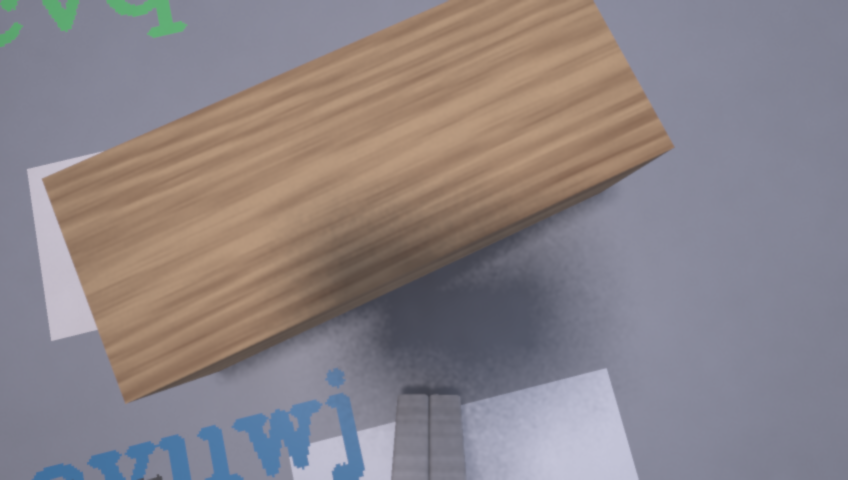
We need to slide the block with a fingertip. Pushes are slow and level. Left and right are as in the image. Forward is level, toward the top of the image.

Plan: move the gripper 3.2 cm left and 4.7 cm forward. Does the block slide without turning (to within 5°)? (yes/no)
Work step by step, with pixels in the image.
The push goes from [428, 418] to [321, 255].
In the image, it goes mostly up.
The center of mass is at [370, 186]. Projected to the push's height, it's at [376, 199].
The push's line passes left of the center of mass.
Pushing up, left of the center of mass, turns it clockwise.
Answer: no
